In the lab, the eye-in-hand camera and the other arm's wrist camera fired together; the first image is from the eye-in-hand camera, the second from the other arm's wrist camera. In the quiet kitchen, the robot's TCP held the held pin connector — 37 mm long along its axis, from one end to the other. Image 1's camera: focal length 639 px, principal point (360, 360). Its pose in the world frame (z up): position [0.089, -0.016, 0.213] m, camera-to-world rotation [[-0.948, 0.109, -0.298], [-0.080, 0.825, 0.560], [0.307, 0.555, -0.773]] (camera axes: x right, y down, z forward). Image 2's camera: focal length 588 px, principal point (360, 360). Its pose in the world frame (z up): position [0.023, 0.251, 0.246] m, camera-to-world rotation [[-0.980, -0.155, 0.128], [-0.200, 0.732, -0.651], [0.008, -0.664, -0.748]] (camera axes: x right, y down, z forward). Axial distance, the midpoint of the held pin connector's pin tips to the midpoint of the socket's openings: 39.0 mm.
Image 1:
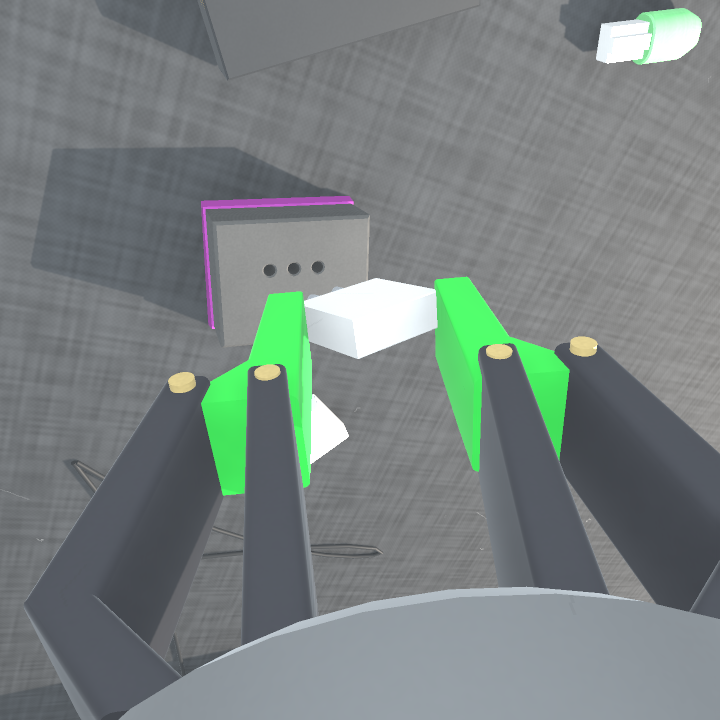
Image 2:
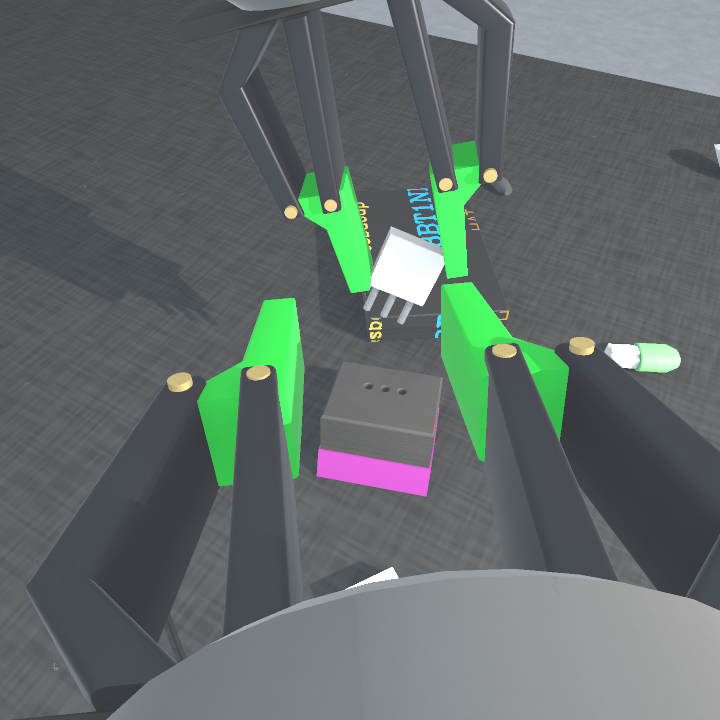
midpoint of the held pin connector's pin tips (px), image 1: (312, 299)
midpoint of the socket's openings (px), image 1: (294, 269)
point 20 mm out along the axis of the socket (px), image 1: (309, 287)
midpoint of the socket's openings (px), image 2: (385, 388)
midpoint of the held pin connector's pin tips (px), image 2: (383, 315)
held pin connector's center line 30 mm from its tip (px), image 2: (412, 256)
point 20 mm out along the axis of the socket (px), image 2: (388, 355)
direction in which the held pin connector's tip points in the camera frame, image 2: [-0.37, 0.77, 0.52]
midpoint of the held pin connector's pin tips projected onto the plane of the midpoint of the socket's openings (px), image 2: (377, 383)
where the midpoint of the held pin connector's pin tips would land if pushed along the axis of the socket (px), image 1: (281, 262)

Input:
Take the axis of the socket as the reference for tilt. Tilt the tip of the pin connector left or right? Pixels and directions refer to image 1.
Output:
Right

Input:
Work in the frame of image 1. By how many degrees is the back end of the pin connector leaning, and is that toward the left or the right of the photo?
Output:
18°, toward the right.

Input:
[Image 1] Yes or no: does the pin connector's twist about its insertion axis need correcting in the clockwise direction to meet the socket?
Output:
Yes

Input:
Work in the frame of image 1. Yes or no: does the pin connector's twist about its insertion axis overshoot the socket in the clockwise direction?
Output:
No

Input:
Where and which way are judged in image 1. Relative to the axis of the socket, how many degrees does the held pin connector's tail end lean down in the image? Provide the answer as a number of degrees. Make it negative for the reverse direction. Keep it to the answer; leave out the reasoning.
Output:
-7

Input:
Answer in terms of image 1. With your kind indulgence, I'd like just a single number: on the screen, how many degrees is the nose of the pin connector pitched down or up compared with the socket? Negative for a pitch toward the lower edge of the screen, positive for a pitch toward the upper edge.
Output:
-7°

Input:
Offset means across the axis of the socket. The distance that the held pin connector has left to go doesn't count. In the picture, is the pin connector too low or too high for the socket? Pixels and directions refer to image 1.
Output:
It's too high in the picture.

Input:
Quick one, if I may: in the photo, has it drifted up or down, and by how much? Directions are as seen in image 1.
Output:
Up, 2.7 mm
